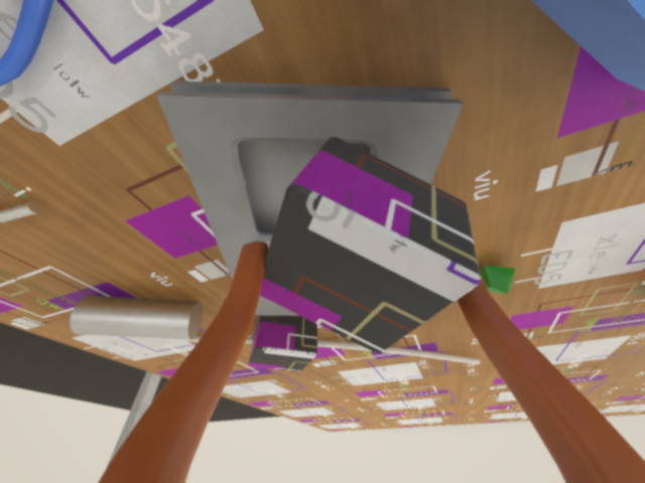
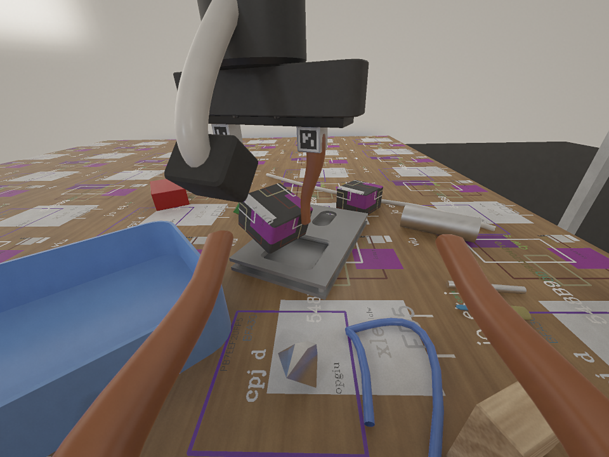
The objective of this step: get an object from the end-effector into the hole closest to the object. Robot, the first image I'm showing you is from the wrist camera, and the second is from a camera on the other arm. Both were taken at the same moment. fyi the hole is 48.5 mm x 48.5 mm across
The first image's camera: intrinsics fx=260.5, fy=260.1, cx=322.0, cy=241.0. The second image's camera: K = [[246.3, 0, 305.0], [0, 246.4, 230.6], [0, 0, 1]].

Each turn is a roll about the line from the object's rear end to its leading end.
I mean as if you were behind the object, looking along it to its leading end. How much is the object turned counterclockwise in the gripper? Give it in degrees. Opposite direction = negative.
-19
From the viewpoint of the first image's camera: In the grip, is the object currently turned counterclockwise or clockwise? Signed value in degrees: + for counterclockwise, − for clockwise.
-19
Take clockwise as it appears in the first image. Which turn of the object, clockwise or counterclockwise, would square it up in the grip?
counterclockwise
